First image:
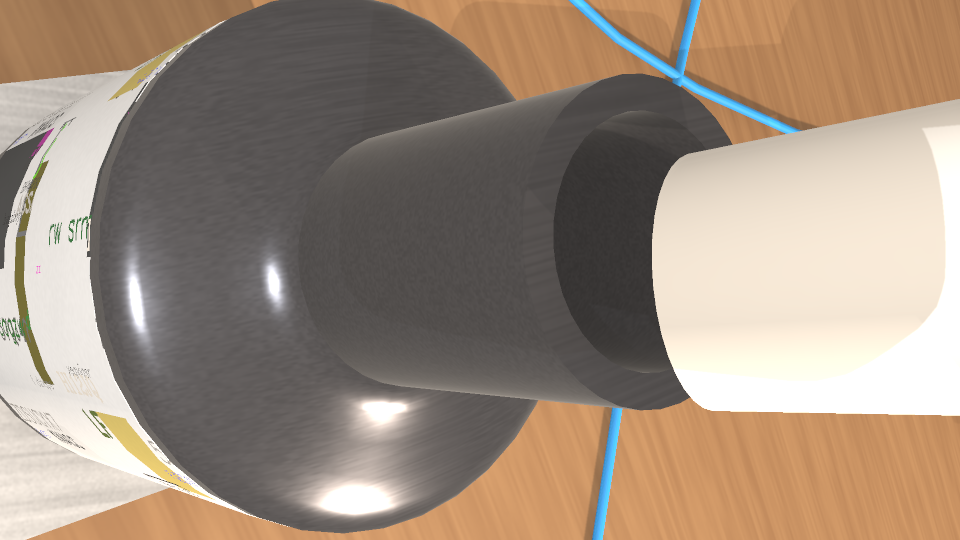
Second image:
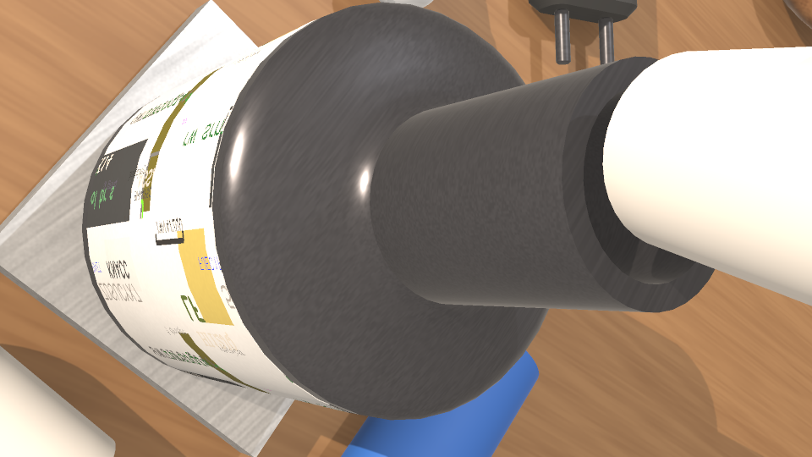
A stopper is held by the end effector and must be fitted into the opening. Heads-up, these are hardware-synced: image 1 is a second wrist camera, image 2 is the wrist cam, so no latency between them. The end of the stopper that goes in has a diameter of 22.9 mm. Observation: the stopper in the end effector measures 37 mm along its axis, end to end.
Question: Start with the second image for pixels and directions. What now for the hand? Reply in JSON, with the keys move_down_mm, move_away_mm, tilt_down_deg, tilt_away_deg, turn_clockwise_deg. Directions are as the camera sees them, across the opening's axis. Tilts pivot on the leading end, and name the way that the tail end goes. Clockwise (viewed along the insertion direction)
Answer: {"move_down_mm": 3.2, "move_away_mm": 1.9, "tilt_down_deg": -12, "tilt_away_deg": 14, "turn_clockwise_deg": 0}
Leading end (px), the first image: (708, 281)
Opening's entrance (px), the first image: (651, 241)
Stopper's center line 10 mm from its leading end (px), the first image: (828, 270)
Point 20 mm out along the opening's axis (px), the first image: (851, 226)
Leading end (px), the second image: (686, 152)
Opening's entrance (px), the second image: (654, 184)
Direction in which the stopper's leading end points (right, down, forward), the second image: [-0.38, -0.19, 0.90]
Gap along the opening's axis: 6.4 mm
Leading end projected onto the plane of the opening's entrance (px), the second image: (640, 158)
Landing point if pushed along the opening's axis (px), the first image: (652, 282)
